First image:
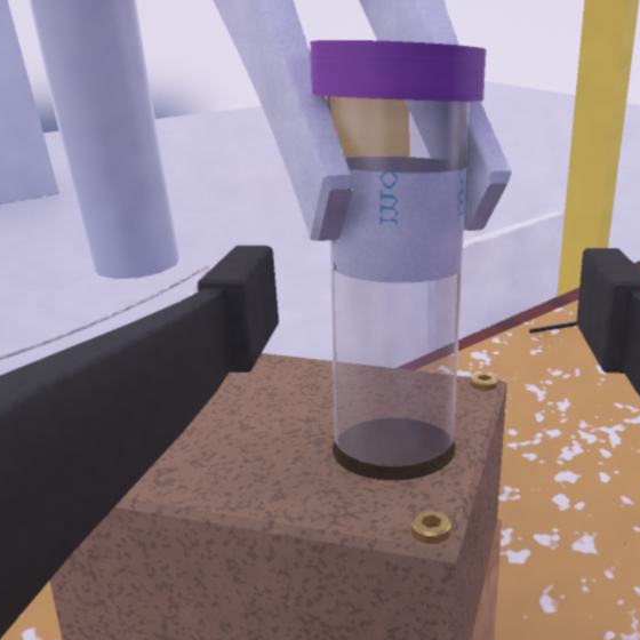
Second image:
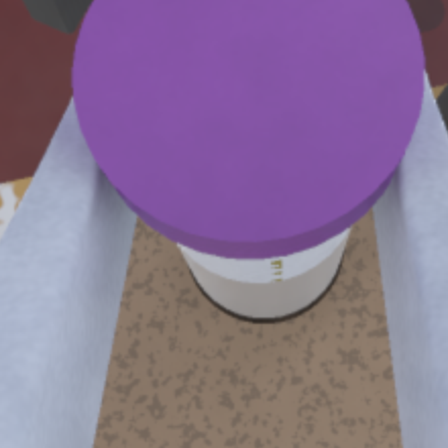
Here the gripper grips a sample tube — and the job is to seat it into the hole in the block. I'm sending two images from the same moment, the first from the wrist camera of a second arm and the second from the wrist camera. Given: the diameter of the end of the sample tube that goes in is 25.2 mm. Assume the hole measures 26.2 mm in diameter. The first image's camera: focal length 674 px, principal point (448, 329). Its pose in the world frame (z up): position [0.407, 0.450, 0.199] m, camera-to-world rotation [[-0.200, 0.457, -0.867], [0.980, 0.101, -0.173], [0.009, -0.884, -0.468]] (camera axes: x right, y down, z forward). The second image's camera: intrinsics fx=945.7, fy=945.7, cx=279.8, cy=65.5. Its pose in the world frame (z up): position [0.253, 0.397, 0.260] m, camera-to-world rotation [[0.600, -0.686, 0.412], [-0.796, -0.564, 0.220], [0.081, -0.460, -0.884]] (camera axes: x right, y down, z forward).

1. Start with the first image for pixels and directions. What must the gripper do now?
It's lined up and straight, so slide it straight in.
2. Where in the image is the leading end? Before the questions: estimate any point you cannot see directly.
(394, 438)
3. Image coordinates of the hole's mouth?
(394, 446)
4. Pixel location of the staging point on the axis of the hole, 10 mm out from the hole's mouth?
(394, 404)
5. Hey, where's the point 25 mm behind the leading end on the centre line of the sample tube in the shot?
(395, 327)
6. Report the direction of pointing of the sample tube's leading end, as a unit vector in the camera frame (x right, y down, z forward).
[-0.04, 0.94, 0.34]
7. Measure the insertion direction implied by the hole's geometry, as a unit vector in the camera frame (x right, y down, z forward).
[-0.04, 0.94, 0.35]
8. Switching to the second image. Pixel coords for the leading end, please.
(264, 238)
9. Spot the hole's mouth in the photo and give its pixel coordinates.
(264, 241)
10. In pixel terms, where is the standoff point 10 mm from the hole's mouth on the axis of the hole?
(263, 229)
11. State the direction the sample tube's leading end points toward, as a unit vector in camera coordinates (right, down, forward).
[0.00, 0.36, 0.93]
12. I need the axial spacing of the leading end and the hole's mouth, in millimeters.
2.1
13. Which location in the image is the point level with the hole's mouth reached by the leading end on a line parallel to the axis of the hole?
(264, 241)
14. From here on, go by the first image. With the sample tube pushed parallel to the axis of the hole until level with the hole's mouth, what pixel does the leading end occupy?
(394, 446)
